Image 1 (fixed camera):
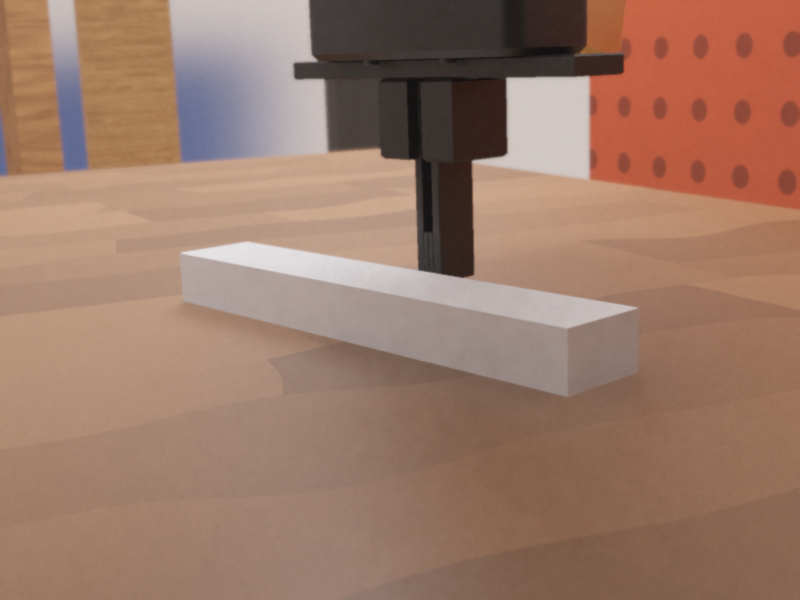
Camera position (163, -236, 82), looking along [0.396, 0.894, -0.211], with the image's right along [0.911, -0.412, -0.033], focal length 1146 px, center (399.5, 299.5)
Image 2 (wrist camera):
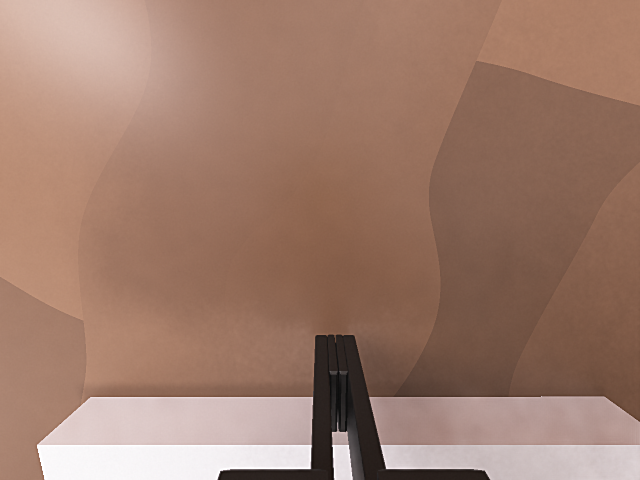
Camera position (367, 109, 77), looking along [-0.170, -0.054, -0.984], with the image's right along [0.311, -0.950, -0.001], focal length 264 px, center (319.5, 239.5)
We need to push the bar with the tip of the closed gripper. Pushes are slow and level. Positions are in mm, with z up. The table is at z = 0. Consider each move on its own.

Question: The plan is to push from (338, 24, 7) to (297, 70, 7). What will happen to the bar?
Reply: It slides, and turns clockwise by about 10° (seen from above).

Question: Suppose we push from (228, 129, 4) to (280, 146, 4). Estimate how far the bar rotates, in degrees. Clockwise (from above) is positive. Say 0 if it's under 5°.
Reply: 17

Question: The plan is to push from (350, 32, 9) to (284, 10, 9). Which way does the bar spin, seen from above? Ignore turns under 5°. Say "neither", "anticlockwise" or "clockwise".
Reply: clockwise
